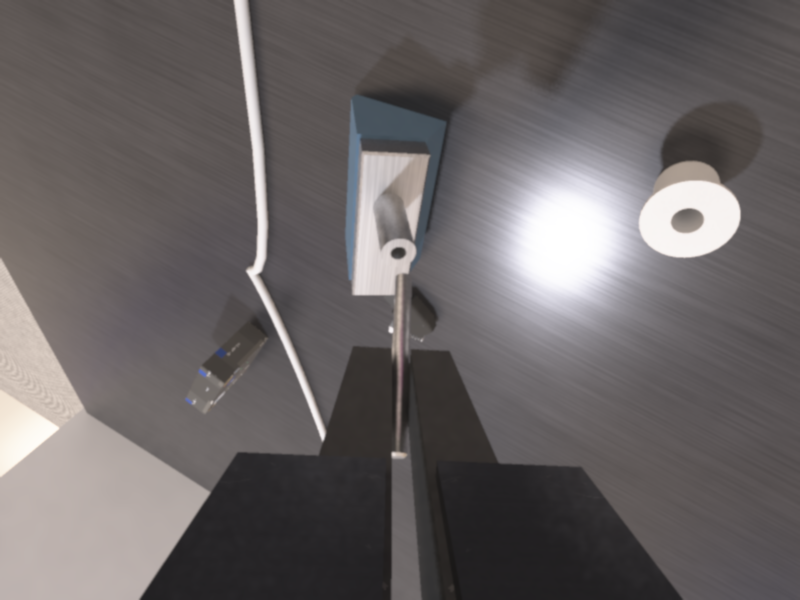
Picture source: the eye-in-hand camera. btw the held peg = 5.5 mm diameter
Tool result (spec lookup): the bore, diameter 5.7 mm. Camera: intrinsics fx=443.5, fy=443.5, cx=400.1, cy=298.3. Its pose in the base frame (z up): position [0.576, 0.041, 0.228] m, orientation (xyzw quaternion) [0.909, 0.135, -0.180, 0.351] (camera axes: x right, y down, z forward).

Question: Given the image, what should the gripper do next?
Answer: Swing the held peg's back end 12 degrees right and 14 degrees towards the camera, pivoting on its tip. Shift the held peg 0.9 mm towards the camera. Then slide it straight in.
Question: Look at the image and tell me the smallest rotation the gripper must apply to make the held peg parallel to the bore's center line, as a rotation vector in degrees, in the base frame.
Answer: [-14, 8, 9]
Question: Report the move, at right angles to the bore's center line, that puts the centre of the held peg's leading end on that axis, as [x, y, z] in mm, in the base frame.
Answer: [-0.3, 0.8, 0.2]
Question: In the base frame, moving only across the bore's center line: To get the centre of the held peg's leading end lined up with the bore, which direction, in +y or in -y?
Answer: +y
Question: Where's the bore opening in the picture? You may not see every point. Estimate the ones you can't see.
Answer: x=398, y=253
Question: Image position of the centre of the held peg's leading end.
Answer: x=403, y=275
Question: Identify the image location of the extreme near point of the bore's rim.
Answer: x=397, y=246
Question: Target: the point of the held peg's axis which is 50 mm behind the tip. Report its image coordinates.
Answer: x=398, y=428
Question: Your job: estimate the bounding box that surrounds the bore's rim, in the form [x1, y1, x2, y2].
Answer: [390, 246, 406, 259]
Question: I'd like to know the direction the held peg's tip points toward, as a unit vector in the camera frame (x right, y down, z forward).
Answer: [0.03, -0.87, 0.49]
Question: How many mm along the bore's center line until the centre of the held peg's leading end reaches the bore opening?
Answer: 11.0 mm
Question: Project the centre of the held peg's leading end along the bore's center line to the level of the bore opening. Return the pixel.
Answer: x=399, y=255
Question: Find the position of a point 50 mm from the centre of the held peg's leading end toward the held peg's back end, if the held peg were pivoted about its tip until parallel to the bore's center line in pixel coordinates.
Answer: x=431, y=406
